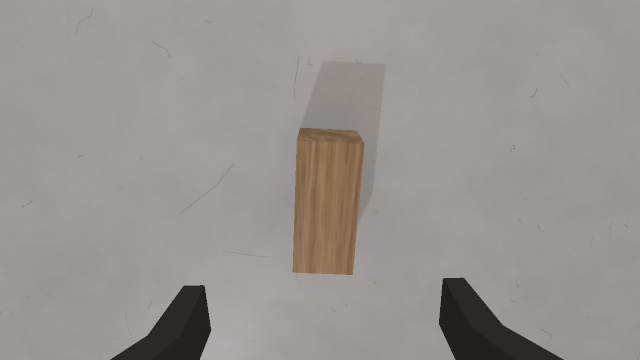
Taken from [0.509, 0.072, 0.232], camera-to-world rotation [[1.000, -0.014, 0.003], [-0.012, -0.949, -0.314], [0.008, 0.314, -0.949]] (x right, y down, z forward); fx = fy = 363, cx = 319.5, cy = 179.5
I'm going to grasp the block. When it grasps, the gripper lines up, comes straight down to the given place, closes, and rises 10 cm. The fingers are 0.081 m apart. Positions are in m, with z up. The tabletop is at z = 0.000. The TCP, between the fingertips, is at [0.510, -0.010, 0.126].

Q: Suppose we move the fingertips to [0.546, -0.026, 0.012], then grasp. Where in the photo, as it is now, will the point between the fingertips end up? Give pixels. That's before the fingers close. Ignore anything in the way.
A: [375, 215]

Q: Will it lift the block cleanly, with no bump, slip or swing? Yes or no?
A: No
